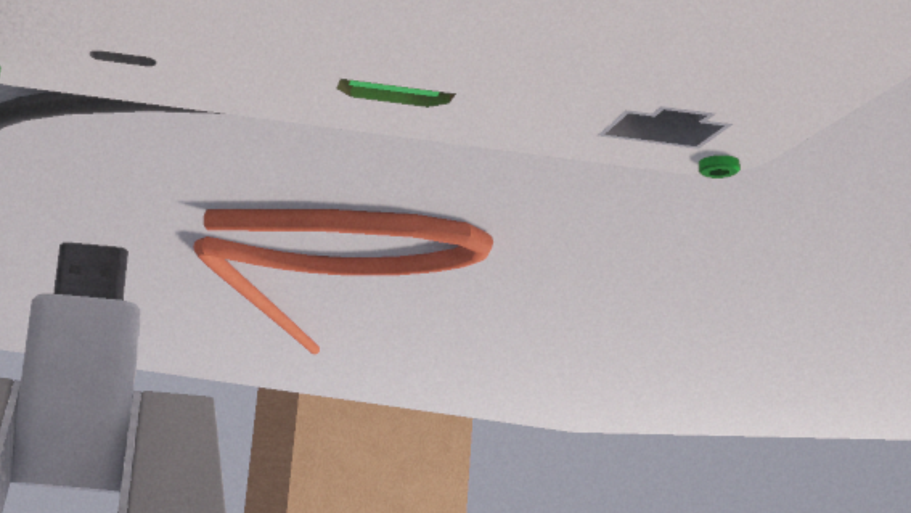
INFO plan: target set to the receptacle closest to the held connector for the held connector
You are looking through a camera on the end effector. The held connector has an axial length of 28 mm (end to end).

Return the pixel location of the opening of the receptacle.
[122, 58]
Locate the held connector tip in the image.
[94, 246]
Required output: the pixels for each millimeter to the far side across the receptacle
3.5
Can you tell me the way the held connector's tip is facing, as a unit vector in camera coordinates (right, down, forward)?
[0.08, -0.95, 0.29]
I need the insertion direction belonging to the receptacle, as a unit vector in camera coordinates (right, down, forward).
[0.12, -0.95, 0.29]
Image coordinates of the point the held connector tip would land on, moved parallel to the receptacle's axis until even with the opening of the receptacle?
[123, 63]
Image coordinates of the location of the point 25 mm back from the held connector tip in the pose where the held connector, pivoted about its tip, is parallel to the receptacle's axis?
[60, 458]
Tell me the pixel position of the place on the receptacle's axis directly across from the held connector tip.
[93, 243]
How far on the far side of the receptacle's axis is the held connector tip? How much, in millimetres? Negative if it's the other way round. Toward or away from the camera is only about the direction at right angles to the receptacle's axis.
1
